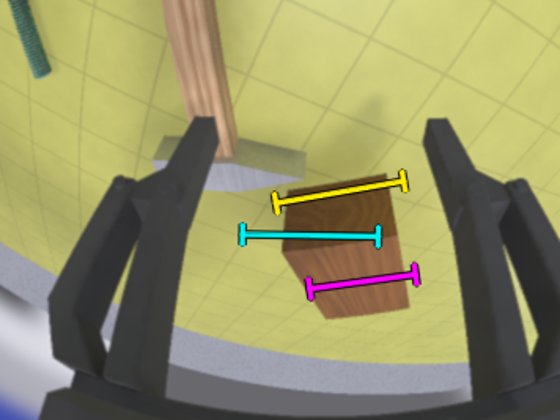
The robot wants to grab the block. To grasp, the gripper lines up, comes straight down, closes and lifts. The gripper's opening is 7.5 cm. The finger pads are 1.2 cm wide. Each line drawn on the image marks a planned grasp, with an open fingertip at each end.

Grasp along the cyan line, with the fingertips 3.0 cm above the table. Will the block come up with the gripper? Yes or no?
No
